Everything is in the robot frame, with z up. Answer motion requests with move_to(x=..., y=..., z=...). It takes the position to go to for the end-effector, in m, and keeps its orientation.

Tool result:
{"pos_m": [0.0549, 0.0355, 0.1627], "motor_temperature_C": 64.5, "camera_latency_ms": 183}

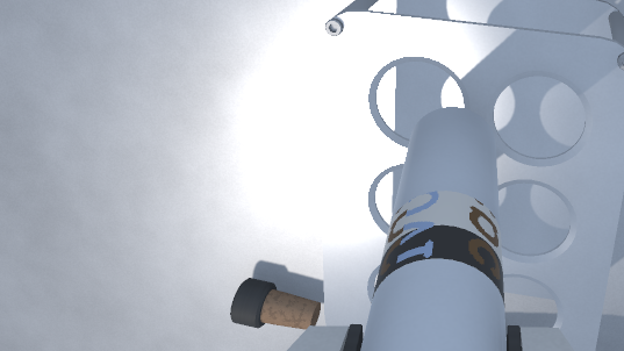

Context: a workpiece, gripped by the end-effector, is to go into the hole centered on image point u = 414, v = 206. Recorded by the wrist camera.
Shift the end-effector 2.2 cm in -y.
move_to(x=0.0549, y=0.0135, z=0.1627)
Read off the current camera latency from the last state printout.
183 ms
